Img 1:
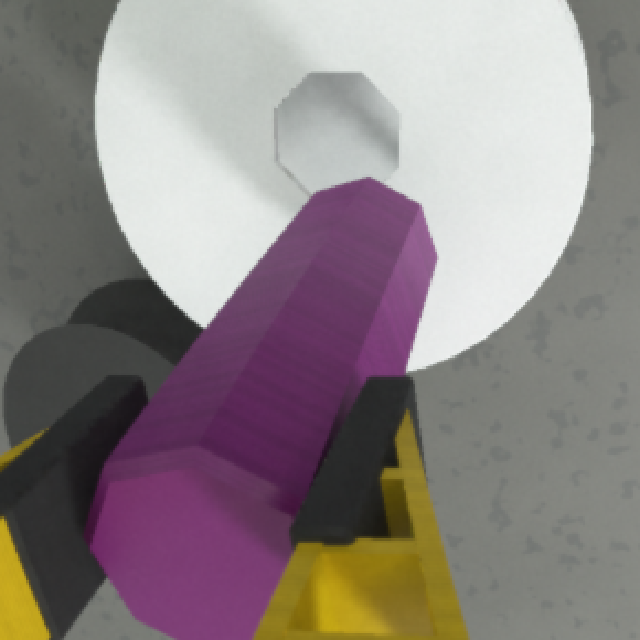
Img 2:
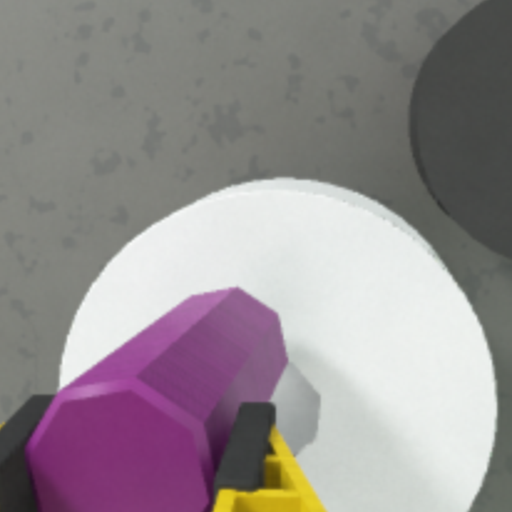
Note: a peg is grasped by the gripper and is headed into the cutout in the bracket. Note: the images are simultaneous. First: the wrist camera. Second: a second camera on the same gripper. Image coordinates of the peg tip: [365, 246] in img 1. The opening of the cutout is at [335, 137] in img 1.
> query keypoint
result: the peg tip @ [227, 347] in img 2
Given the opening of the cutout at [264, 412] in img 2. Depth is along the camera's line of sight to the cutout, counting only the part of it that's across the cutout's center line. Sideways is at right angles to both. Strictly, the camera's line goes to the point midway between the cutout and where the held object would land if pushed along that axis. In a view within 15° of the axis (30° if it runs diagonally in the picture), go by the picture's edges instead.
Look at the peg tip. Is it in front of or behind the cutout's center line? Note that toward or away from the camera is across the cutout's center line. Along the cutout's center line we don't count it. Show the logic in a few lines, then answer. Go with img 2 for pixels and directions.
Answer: Img 2: tip at [227, 347], cutout at [264, 412]
Img 1: tip at [365, 246], cutout at [335, 137]
Let g be the gap along the axis, d the offset away from img 2's camera, and s the offset to the right in img 2
s ≈ -11.9 mm
In img 2 it looks -10.5 mm out along the axis: 0.3 g + 0.95 d + 0.09 s = -10.5
In img 1 it looks 6.5 mm out along the axis: 0.32 g - 0.74 d + 0.59 s = 6.5
Solving: g = 11.2 mm, d = -13.4 mm
Answer: In front

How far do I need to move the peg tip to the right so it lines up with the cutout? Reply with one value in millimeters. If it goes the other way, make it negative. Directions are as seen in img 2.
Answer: +11.9

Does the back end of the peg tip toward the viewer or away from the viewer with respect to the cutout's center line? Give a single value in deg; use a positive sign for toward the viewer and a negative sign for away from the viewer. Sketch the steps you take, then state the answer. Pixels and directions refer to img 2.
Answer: Tip at [227, 347]
50 mm back along its center line: [174, 410]
If it were straight, that would be at [188, 422]
The difference has a component of 5.4 px toward the viewer
At about 6.31 px/mm, that's 5.4 / 6.31 = 0.9 mm
Its back end leans asin(0.9 / 50) = 1° that way, so its tip points away from the viewer
Answer: +1
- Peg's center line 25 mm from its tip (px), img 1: [334, 305]
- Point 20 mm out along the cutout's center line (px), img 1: [302, 162]
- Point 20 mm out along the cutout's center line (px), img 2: [255, 442]
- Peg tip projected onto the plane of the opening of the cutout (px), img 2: [233, 335]
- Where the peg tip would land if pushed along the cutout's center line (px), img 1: [379, 227]

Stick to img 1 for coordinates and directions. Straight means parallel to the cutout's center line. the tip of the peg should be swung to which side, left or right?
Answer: right

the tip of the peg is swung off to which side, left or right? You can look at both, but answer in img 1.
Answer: left

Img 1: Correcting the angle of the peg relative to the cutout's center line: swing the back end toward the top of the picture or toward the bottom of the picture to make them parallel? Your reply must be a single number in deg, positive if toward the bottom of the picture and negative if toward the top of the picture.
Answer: -2

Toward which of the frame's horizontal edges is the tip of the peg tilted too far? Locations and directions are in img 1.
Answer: Toward the top edge
